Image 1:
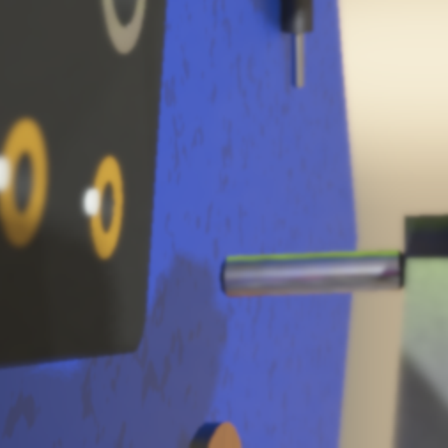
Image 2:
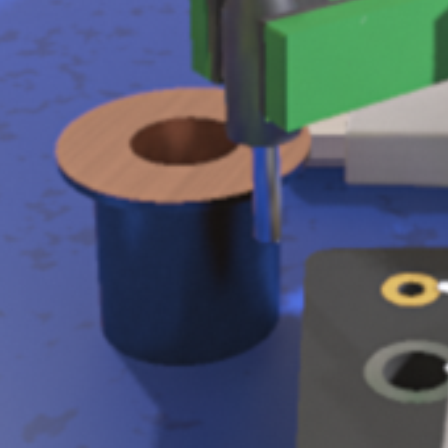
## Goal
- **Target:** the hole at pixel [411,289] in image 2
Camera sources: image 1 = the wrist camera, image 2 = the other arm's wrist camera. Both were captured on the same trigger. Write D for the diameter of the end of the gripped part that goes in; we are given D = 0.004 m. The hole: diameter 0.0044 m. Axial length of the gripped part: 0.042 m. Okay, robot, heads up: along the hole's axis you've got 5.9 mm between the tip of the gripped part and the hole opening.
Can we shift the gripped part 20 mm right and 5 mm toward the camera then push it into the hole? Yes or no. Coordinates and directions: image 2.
No. Tilt the gripped part's rear end 2° away from the camera, pivoting on its leading end. Then make that move, and guide it straight in.
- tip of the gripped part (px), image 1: (222, 276)
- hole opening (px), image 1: (107, 207)
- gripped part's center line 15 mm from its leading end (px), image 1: (375, 270)
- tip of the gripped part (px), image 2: (268, 238)
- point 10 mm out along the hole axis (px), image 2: (412, 229)
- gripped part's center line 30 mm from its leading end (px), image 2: (261, 52)
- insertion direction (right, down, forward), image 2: [-0.06, 0.93, 0.37]
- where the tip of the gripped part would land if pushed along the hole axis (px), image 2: (269, 273)
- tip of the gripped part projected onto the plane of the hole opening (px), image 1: (161, 276)
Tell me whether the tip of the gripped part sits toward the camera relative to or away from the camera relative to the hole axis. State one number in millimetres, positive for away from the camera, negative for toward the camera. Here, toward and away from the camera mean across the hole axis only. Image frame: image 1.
20
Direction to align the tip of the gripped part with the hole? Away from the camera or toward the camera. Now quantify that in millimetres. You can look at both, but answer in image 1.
toward, 20 mm
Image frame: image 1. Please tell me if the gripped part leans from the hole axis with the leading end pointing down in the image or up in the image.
down
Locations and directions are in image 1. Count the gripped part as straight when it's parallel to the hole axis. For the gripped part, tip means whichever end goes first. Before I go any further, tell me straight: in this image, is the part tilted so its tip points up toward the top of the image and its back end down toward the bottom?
No
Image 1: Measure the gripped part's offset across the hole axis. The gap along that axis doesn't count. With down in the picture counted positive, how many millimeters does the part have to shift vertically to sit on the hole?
-6 mm
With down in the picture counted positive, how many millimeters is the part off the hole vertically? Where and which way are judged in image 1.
6 mm
